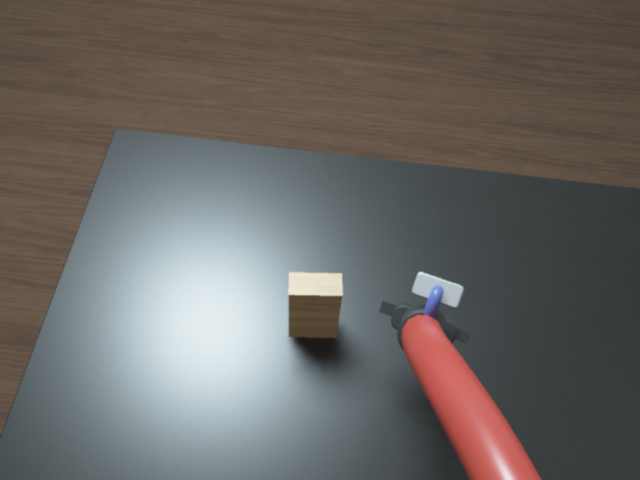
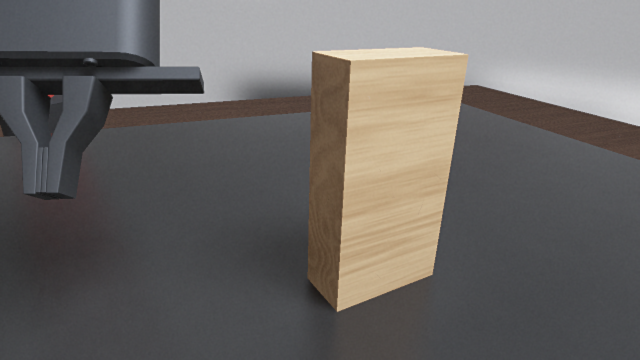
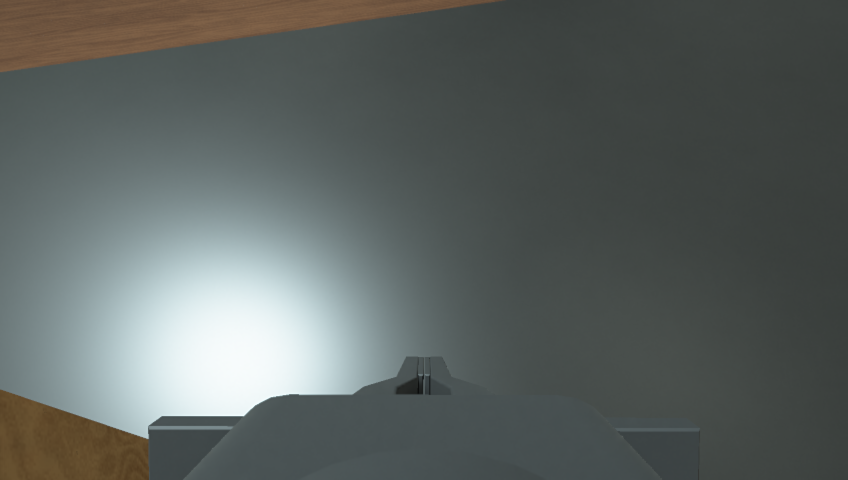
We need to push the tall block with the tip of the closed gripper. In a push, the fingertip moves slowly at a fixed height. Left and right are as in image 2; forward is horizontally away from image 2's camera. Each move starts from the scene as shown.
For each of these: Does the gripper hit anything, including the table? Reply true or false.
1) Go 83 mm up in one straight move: false
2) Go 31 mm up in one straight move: false
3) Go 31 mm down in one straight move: false
